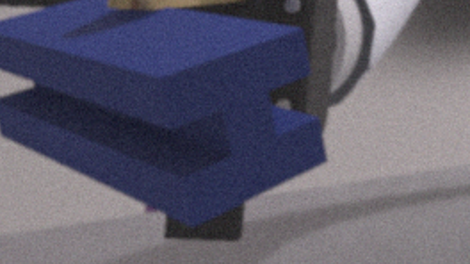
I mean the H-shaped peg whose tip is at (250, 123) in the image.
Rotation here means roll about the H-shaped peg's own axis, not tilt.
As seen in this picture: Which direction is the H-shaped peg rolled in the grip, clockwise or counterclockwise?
Counterclockwise
